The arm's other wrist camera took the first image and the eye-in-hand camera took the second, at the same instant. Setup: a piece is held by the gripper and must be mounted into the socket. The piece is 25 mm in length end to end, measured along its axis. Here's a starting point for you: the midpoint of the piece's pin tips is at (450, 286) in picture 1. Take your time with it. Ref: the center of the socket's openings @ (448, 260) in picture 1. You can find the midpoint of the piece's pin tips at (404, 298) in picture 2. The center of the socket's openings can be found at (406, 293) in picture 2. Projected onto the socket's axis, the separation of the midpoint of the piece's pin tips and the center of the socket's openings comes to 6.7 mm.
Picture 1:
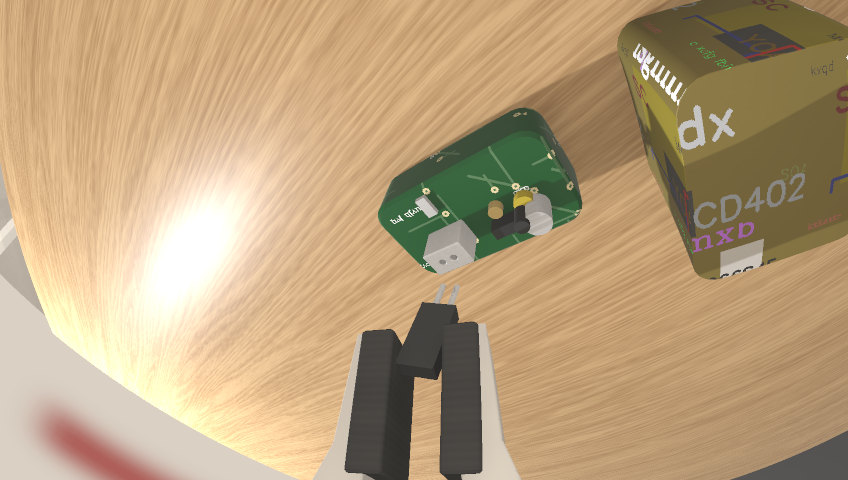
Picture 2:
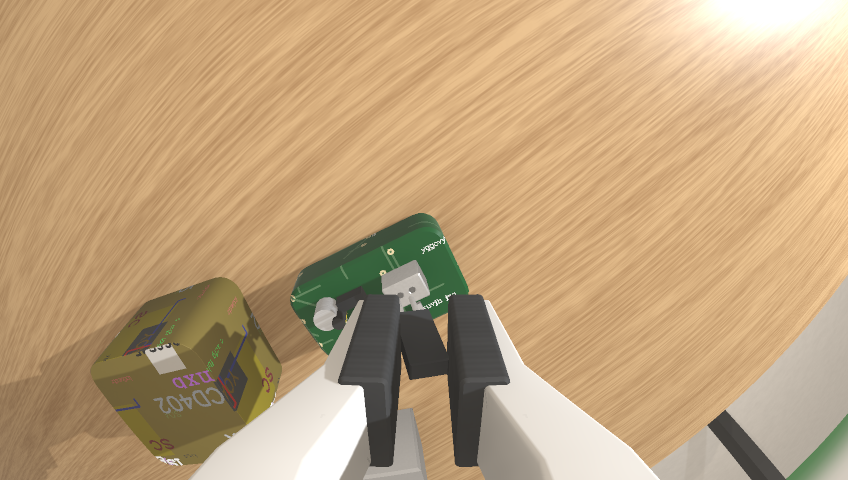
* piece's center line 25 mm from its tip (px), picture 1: (416, 370)
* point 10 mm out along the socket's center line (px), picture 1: (442, 290)
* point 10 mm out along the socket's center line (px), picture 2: (409, 312)
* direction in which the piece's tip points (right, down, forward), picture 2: [-0.24, -0.44, 0.87]
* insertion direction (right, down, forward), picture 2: [-0.12, -0.36, 0.93]
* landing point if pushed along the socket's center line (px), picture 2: (402, 286)
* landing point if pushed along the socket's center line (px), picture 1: (453, 266)
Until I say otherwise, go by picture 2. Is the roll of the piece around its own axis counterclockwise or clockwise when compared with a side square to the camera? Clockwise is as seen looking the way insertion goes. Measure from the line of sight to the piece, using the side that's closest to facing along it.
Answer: clockwise
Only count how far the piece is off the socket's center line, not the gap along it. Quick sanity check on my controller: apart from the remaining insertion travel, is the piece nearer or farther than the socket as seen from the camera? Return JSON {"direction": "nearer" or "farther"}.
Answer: {"direction": "nearer"}
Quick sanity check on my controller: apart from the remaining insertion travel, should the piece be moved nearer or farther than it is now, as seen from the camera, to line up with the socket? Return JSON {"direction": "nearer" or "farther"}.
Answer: {"direction": "farther"}
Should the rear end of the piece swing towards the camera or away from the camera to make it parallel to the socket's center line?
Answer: towards
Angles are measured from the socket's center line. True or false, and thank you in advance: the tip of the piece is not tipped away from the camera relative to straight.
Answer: True
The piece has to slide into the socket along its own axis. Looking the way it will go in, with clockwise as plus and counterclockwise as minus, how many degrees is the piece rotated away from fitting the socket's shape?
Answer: +25°
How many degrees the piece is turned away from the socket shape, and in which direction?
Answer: 25° clockwise
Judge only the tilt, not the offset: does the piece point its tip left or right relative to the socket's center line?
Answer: left
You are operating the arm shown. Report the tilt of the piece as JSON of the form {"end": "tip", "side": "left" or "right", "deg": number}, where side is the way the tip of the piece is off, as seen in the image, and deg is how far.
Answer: {"end": "tip", "side": "left", "deg": 6}
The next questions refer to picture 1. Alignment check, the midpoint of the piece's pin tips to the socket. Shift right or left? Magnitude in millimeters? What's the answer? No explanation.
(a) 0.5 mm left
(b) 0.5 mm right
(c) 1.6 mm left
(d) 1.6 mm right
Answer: c
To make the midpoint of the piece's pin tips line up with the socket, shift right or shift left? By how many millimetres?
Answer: left, 1.6 mm
